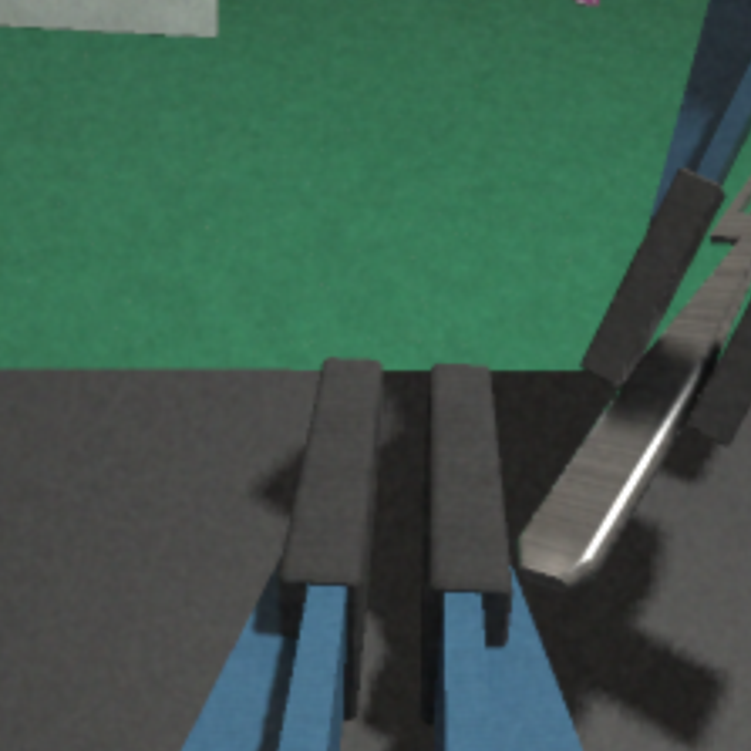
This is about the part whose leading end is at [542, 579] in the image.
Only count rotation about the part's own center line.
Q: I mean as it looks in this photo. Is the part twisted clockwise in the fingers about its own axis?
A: No
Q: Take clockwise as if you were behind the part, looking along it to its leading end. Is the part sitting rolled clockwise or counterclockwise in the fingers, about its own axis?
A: Clockwise
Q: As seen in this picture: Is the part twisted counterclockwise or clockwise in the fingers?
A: Counterclockwise
